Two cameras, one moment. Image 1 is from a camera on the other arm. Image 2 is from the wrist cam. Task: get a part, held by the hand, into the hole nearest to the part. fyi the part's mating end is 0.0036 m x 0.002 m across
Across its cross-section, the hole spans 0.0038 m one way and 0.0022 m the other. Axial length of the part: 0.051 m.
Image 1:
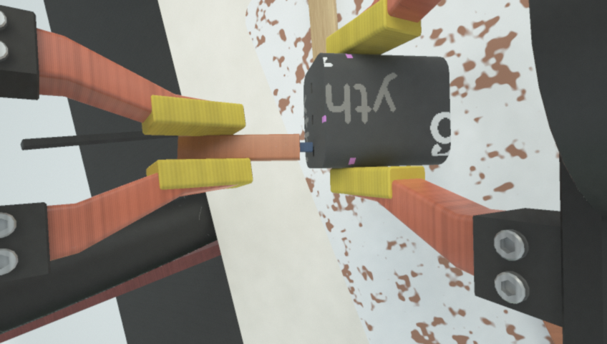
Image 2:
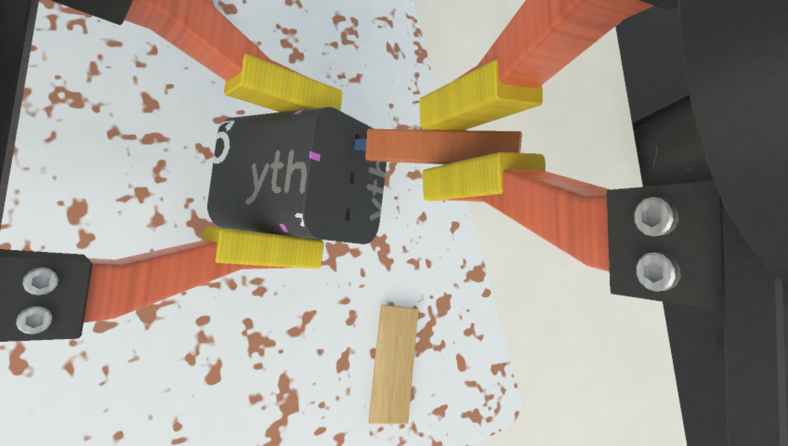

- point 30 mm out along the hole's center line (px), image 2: (440, 136)
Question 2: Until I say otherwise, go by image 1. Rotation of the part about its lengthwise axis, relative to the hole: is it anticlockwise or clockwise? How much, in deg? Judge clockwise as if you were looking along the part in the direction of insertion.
Can't tell exactly from this view: probably between 19° clockwise and 12° anticlockwise. I'd look again from closer, or from another side.
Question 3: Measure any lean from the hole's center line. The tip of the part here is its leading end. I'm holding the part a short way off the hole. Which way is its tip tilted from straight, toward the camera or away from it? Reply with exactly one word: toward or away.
toward
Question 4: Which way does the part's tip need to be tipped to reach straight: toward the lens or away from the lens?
Away from the lens, by 10°.
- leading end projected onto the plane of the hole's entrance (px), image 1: (313, 147)
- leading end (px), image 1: (312, 147)
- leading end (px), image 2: (356, 144)
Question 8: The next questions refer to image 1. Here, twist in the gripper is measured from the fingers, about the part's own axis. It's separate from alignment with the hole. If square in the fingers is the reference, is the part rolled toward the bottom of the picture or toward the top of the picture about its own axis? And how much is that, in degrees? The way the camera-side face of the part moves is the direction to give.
Unclear from this view: somewhere between 11° up and 20° down. I'd look again from closer, or from another side.
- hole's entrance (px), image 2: (357, 140)
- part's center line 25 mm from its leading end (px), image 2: (430, 147)
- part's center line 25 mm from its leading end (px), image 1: (247, 148)
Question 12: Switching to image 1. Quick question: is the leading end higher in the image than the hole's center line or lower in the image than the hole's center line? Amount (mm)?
1.6 mm higher
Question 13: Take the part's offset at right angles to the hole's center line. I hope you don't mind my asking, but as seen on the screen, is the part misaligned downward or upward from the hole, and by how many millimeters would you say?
Upward, 1.6 mm
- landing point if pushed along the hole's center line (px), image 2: (355, 144)
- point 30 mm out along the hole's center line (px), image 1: (233, 153)
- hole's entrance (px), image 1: (313, 151)
